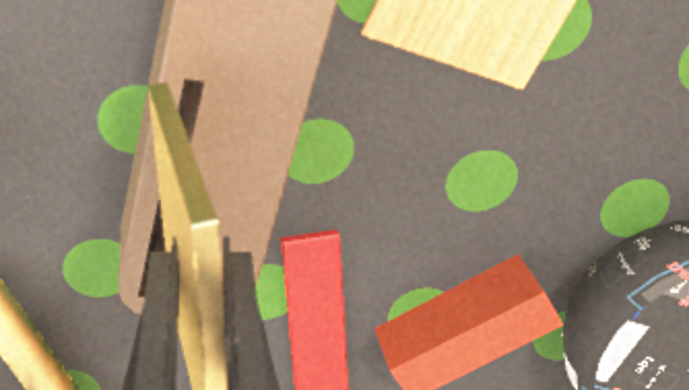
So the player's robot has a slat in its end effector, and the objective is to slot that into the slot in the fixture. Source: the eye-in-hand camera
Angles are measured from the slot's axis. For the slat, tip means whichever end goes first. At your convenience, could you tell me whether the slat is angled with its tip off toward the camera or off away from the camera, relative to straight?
Toward
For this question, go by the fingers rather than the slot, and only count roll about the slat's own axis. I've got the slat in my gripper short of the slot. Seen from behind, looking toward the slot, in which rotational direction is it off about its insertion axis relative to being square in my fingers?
Counter-clockwise
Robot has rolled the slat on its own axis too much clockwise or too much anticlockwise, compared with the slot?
anticlockwise
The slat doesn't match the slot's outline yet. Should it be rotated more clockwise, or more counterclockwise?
It should be rotated more clockwise.
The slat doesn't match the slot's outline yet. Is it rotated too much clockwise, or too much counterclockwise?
It's rotated too much counterclockwise.
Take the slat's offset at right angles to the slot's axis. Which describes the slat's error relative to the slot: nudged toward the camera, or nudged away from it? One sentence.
It's nudged toward the camera.
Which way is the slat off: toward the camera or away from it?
Toward the camera, 3 mm.
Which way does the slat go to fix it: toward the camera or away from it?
Away from the camera, 3 mm.
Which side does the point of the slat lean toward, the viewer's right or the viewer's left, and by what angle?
The viewer's left, 9°
